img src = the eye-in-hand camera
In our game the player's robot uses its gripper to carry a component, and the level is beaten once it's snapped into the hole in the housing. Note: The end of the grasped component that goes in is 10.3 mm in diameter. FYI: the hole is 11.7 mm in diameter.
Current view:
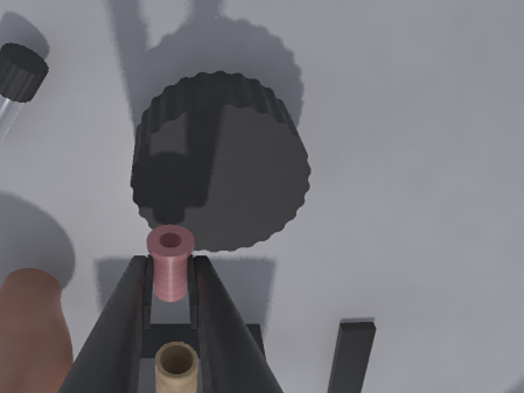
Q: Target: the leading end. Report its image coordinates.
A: [170, 289]
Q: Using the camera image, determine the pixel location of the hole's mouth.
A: [176, 359]
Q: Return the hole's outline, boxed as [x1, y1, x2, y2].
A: [159, 345, 193, 374]
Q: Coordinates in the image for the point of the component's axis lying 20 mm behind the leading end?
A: [170, 240]
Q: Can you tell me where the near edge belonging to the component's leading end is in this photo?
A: [170, 301]
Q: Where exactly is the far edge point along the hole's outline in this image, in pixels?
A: [176, 344]
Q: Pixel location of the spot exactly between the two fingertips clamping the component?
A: [170, 264]
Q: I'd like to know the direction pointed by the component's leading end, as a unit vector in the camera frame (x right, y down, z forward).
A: [0.00, 0.84, 0.54]
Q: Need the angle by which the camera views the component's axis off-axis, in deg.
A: 43°
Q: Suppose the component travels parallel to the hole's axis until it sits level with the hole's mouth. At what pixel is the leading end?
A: [170, 355]
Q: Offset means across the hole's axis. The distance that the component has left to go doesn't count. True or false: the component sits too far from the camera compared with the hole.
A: True
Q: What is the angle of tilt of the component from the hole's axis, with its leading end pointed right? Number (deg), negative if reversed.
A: 0
